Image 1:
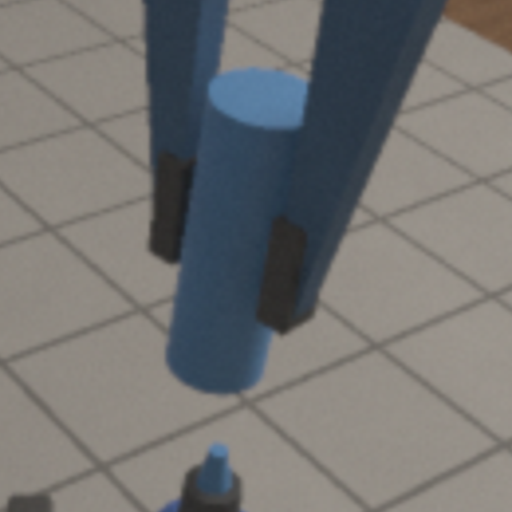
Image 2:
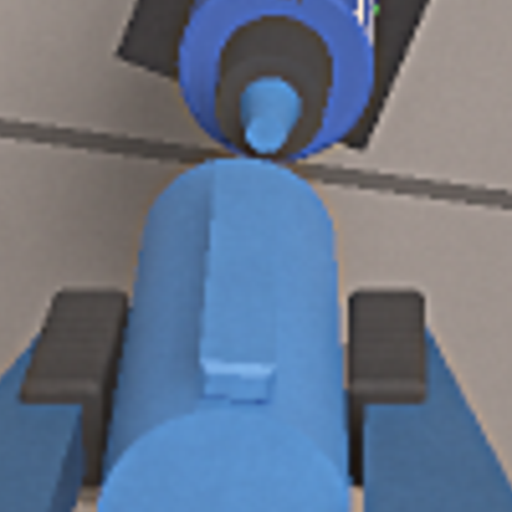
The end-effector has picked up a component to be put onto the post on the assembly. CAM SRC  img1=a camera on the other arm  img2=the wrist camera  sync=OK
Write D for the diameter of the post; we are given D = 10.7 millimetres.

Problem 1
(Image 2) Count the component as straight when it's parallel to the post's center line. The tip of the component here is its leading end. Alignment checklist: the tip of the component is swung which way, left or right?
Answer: left
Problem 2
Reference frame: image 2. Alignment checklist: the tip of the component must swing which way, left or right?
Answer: right
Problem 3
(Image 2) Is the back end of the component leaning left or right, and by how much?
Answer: Right, 2.4°
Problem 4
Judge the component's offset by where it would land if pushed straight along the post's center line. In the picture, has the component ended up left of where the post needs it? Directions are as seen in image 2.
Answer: Yes
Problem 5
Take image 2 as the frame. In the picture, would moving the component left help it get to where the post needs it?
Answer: No
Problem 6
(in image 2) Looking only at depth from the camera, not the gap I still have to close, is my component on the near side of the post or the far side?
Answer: It's on the far side.
